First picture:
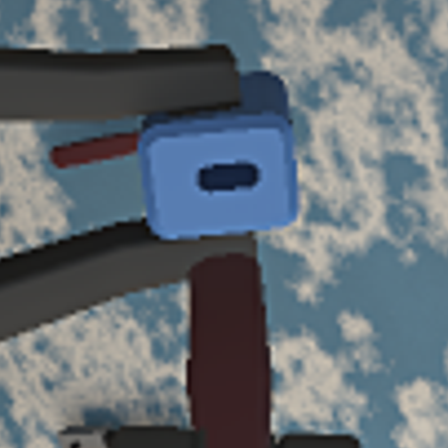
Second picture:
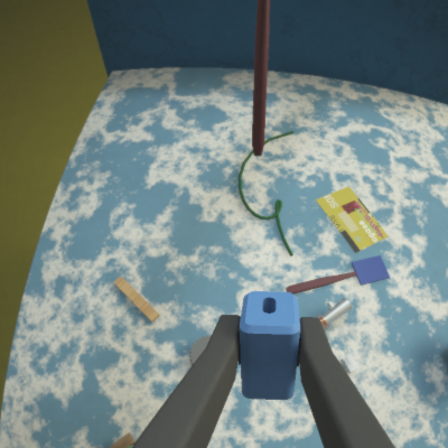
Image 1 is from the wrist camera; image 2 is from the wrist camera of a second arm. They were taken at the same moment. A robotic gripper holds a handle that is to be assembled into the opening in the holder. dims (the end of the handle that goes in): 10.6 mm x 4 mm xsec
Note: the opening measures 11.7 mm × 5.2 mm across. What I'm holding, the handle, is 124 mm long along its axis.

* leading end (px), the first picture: (224, 261)
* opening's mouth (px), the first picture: (228, 177)
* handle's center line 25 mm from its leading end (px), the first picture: (227, 330)
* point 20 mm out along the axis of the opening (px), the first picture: (228, 211)
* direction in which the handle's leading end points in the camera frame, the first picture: [0.00, -0.52, 0.85]
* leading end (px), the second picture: (257, 154)
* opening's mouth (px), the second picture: (269, 305)
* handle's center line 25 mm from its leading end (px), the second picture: (260, 80)
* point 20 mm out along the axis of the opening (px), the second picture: (270, 259)
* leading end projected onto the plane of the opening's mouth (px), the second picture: (256, 304)
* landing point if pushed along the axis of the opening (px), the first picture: (225, 150)

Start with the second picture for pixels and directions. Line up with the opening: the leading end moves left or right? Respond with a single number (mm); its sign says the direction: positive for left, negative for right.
-5.1

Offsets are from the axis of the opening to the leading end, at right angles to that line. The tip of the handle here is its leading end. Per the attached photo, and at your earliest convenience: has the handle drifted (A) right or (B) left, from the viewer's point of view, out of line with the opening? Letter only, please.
B

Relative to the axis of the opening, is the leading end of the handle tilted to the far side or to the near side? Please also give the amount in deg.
near side, 1°

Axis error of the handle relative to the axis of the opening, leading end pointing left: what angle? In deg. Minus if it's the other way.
1

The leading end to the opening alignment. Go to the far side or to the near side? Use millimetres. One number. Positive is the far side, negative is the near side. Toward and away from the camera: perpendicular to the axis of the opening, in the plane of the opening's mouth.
-0.1
